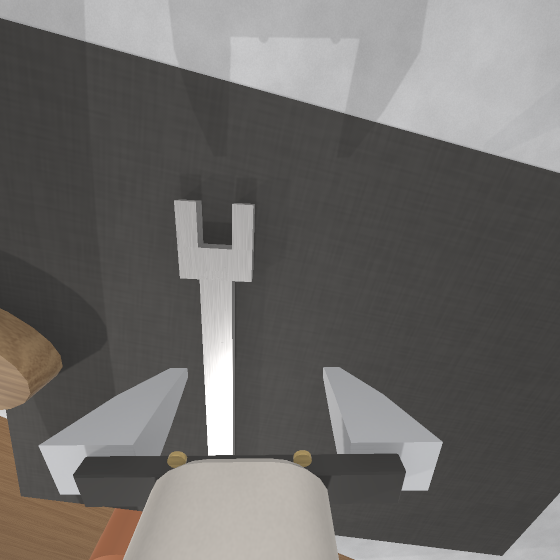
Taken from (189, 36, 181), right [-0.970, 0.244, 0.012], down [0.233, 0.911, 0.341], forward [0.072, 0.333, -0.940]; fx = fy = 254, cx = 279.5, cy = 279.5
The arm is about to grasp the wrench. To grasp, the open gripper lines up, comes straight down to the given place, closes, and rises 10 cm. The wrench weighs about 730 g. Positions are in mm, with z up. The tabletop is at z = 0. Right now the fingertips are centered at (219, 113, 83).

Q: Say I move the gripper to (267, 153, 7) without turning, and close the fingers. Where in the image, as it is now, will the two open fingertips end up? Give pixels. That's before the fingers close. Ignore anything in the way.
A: (180, 359) and (258, 359)

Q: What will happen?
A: It's held firmly, and lifts cleanly.

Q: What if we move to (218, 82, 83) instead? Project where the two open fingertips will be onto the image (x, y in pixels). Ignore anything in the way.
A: (163, 314) and (311, 314)

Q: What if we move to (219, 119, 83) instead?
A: (192, 382) and (325, 381)
